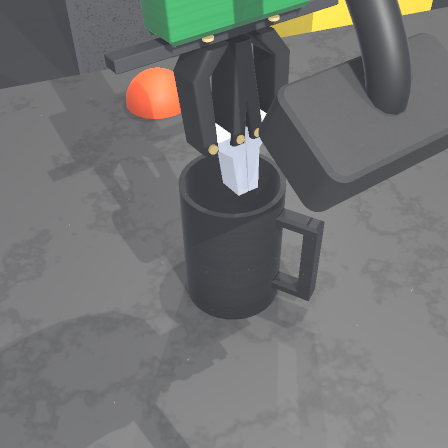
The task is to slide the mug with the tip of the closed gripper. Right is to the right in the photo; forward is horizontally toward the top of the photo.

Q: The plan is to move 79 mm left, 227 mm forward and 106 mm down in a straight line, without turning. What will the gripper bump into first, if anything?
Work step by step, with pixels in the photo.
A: Path of the gripper's tip: [240, 184] to [149, 114]
Height above the table: 140 mm to 35 mm
Nothing is in the way.
Answer: Nothing
